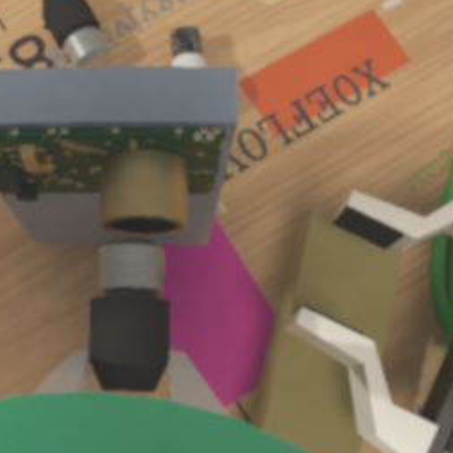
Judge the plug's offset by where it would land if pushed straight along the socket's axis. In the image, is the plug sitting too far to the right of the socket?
No
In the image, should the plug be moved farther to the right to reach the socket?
Yes
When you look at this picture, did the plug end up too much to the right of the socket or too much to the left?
left
